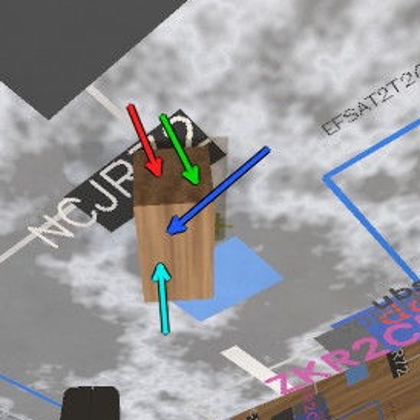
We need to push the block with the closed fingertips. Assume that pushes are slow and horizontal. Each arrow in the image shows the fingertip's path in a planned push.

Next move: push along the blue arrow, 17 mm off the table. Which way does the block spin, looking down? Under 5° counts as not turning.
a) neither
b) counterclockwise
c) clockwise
b
